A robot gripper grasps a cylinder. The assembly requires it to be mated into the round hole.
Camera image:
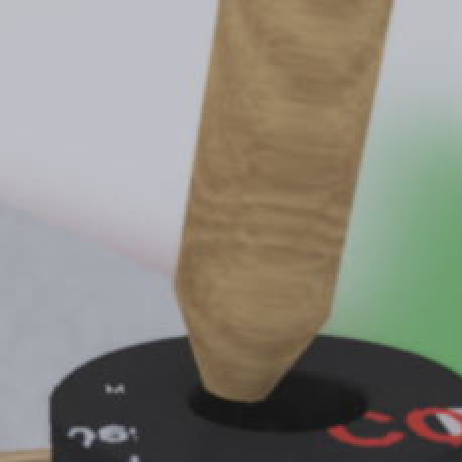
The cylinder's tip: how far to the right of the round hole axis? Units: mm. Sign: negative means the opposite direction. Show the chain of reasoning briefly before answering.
Tip at (235, 390), round hole at (278, 399)
Gap along the axis ≈ 0.7 mm
Pushed straight in, it lands at (235, 397)
Its miss has a component of 43.7 px to the left
Scale that way ≈ 10.17 px/mm
Offset = 43.7 / 10.17 = 4.3 mm
Answer: -4.3
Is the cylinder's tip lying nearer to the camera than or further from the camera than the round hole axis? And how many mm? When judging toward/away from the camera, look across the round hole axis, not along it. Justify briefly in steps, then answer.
Tip at (235, 390), round hole at (278, 399)
Gap along the axis ≈ 0.7 mm
Pushed straight in, it lands at (235, 397)
Its miss has a component of 1.3 px further from the camera
Scale that way ≈ 3.4 px/mm
Offset = 1.3 / 3.4 = 0.4 mm
Answer: 0.4 mm further
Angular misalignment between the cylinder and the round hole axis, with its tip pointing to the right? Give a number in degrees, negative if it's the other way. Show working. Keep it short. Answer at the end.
Tip at (235, 390)
30 mm back along its center line: (292, 75)
If it were straight, that would be at (237, 71)
The difference has a component of 55.1 px to the right
At about 11.12 px/mm, that's 55.1 / 11.12 = 5.0 mm
Its back end leans asin(5.0 / 30) = 10° that way, so its tip points to the left
Answer: -10
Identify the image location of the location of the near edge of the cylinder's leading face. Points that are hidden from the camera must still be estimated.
(234, 400)
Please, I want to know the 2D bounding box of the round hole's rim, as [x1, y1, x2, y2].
[189, 370, 367, 430]
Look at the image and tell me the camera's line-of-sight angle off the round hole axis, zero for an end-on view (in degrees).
71
